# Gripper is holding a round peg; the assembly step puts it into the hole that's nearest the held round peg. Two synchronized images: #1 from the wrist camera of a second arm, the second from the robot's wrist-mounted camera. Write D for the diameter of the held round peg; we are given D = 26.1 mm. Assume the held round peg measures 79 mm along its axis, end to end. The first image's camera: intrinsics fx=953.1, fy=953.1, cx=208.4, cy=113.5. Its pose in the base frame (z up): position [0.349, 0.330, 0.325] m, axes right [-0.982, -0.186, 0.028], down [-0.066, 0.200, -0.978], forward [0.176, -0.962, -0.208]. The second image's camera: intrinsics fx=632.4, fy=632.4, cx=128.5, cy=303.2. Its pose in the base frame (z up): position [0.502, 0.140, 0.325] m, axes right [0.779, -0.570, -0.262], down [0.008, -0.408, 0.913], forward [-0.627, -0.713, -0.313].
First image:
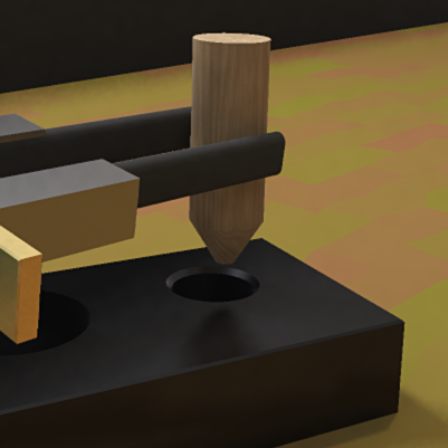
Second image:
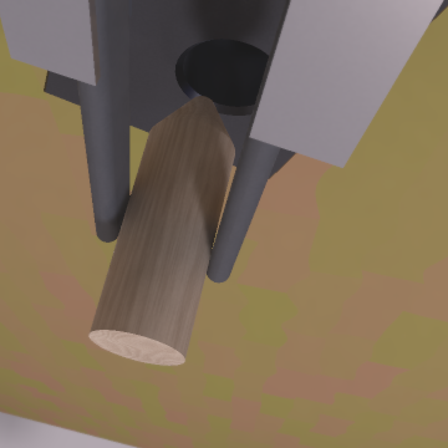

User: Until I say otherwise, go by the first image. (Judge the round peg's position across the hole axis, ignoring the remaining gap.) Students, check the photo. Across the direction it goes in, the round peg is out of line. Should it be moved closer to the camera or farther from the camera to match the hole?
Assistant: Farther
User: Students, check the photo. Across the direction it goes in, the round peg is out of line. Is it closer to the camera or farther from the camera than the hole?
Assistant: Closer
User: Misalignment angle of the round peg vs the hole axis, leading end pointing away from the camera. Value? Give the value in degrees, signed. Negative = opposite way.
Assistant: 0
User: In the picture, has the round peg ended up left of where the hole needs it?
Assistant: No
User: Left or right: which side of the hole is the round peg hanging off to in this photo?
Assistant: right
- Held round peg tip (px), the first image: [224, 261]
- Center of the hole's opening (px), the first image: [213, 283]
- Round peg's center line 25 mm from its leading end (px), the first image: [227, 192]
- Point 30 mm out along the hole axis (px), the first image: [215, 203]
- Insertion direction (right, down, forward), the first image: [-0.03, 0.98, 0.21]
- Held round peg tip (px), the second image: [203, 103]
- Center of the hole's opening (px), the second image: [228, 80]
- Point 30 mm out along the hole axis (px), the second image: [206, 163]
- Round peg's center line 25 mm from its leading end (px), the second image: [183, 173]
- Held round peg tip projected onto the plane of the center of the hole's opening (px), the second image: [210, 76]
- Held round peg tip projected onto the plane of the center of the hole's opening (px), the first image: [224, 288]
